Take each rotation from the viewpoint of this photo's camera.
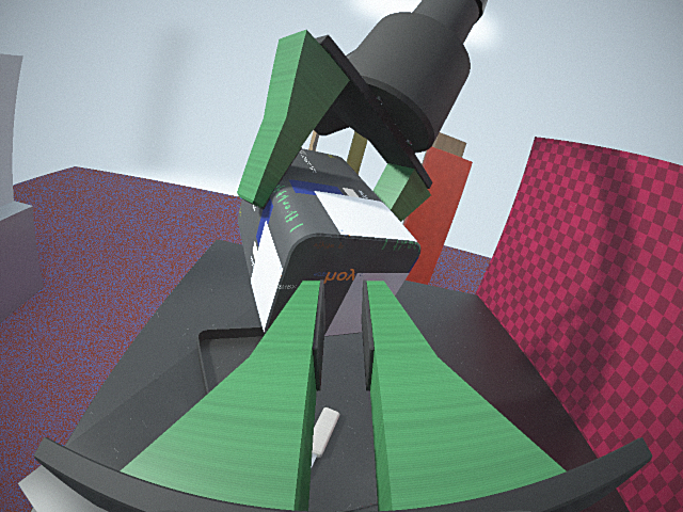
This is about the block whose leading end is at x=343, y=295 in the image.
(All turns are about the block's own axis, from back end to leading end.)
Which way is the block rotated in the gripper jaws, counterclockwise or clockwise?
counterclockwise
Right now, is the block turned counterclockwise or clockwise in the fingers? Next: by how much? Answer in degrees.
counterclockwise, 29°
